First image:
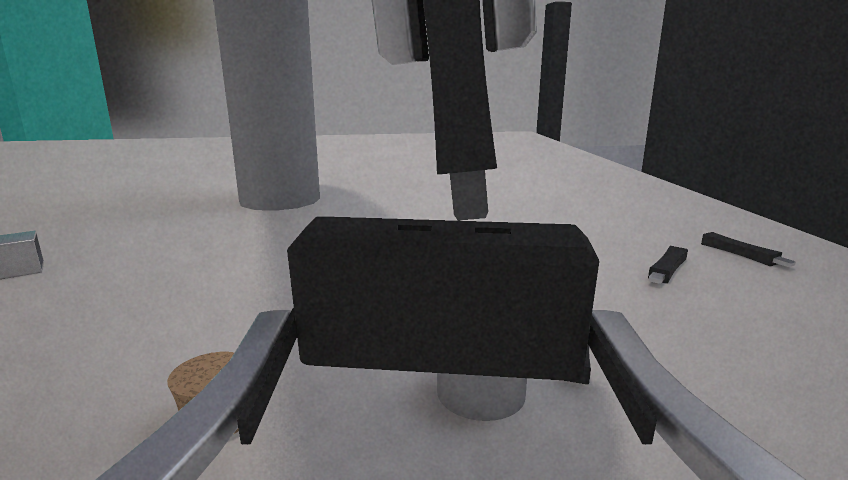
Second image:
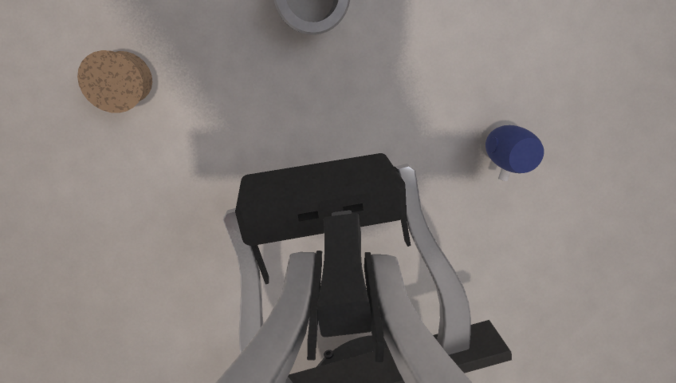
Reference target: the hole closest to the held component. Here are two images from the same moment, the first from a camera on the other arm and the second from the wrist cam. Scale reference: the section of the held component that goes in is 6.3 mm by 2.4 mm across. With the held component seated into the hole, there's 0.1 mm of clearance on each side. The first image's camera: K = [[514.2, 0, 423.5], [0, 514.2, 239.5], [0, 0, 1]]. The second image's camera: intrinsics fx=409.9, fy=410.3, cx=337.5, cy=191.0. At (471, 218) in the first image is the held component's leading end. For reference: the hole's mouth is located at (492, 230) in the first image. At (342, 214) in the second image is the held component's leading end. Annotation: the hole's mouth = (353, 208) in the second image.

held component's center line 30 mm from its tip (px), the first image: (455, 45)
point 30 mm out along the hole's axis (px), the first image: (501, 58)
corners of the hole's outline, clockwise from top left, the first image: (475, 227), (510, 228), (511, 233), (475, 232)
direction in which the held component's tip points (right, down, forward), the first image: [0.11, 0.95, 0.27]
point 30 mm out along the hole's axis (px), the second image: (372, 262)
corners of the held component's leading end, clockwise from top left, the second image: (333, 212), (349, 210), (350, 215), (334, 217)
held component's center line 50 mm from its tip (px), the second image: (344, 312)
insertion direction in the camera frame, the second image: [-0.14, -0.43, 0.89]
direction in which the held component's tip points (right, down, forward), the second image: [0.00, -0.35, 0.94]
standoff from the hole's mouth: 2.3 mm
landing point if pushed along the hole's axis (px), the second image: (341, 210)
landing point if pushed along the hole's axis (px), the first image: (471, 229)
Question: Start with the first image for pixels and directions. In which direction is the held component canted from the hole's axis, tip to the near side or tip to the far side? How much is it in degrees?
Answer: near side, 6°
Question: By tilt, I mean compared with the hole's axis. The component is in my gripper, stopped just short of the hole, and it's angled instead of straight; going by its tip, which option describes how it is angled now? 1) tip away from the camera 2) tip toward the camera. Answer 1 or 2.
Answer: 2
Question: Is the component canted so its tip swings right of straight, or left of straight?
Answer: Right
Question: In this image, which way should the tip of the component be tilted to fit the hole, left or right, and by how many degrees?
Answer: Left, 7 degrees
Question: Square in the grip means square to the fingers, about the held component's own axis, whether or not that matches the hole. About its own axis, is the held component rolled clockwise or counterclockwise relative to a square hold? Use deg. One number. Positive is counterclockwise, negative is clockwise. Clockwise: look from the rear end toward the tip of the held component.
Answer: +10
